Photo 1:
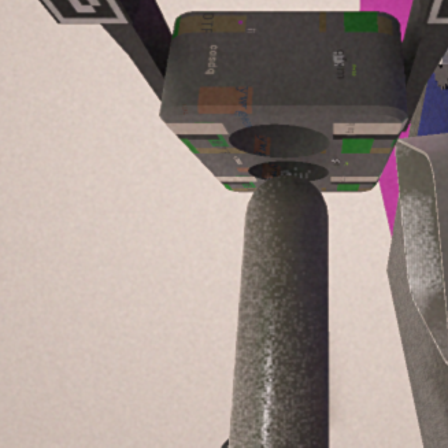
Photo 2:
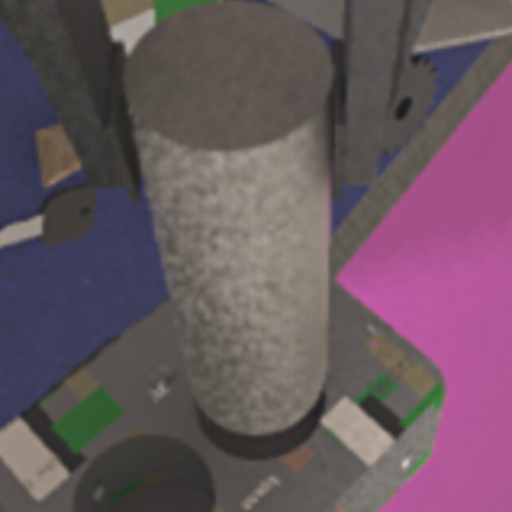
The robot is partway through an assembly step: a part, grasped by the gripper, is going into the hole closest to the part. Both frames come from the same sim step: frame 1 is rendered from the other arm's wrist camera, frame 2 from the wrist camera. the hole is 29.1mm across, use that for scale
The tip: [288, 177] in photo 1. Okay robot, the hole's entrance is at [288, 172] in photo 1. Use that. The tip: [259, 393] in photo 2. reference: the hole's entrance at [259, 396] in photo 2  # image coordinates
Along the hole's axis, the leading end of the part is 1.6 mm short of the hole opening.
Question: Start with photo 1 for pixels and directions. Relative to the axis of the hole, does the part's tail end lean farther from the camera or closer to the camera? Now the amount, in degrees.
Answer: 0°
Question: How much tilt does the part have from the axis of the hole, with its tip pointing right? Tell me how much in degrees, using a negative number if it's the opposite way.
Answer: 0
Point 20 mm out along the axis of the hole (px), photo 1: [287, 229]
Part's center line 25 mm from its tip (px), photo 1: [286, 249]
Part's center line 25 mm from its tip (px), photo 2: [254, 337]
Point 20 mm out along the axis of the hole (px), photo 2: [255, 353]
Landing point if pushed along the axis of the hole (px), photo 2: [260, 396]
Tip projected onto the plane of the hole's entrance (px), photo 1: [288, 172]
